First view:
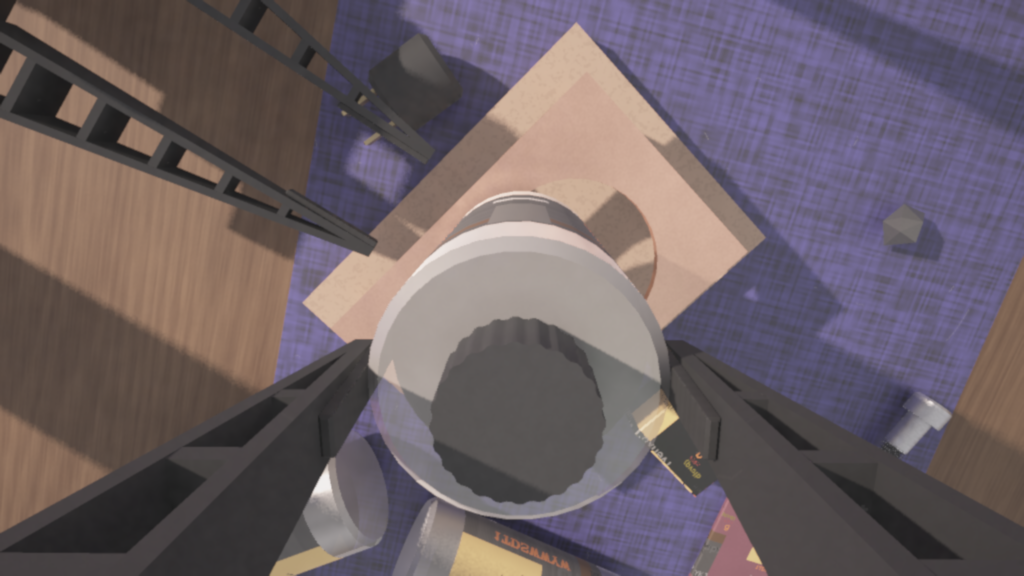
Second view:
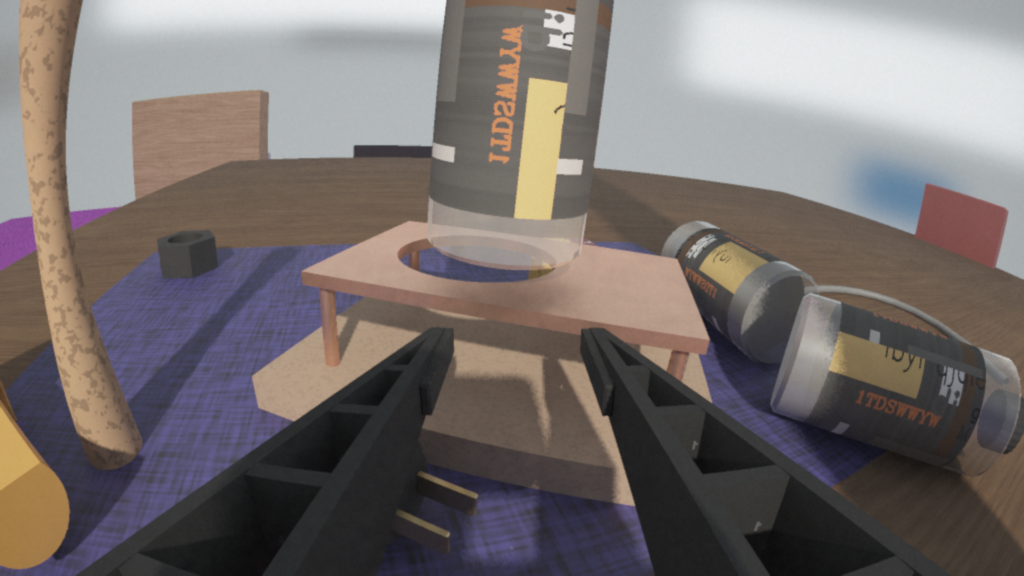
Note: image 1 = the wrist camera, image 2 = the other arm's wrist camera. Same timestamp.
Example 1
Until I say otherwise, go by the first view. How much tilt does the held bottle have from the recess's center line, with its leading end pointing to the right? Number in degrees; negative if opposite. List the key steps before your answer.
Leading end at [521, 267]
50 mm back along its center line: [520, 309]
If it were straight, that would be at [527, 309]
The difference has a component of 7.2 px to the left
At about 4.29 px/mm, that's 7.2 / 4.29 = 1.7 mm
Its tail end leans asin(1.7 / 50) = 2° that way, so its leading end points to the right
So: +2
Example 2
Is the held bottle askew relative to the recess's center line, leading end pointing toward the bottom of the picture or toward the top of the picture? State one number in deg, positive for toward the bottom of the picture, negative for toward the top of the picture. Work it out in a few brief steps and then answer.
Leading end at [521, 267]
50 mm back along its center line: [520, 309]
If it were straight, that would be at [527, 309]
The difference has a component of 0.2 px toward the bottom of the picture
At about 4.14 px/mm, that's 0.2 / 4.14 = 0.0 mm
Its tail end leans asin(0.0 / 50) = 0° that way
So: 0
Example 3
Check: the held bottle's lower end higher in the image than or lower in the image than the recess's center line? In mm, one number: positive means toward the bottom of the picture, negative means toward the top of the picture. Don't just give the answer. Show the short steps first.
Leading end at [521, 267], recess at [573, 264]
Gap along the axis ≈ 8.2 mm
Pushed straight in, it lands at [520, 262]
Its miss has a component of 1.6 px toward the top of the picture
Scale that way ≈ 2.99 px/mm
Offset = 1.6 / 2.99 = 0.5 mm
So: -0.5
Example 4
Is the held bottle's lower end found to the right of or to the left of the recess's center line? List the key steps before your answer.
Leading end at [521, 267], recess at [573, 264]
Gap along the axis ≈ 8.2 mm
Pushed straight in, it lands at [520, 262]
Its miss has a component of 52.5 px to the left
Scale that way ≈ 3.04 px/mm
Offset = 52.5 / 3.04 = 17.3 mm
So: left
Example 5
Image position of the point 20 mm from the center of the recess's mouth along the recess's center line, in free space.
[581, 276]
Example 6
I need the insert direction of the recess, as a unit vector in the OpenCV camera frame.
[-0.01, -0.23, 0.97]
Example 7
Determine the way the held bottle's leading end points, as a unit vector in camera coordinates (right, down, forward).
[0.02, -0.23, 0.97]
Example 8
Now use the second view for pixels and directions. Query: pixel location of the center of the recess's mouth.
[477, 255]
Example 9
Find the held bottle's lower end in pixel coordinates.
[503, 245]
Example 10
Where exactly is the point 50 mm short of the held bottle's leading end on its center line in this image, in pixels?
[520, 83]
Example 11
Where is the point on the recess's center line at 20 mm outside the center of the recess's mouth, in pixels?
[481, 198]
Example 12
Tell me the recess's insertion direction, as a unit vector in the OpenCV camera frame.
[-0.08, 0.94, 0.34]
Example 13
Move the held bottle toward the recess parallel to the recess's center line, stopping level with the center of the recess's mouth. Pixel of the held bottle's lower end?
[501, 270]
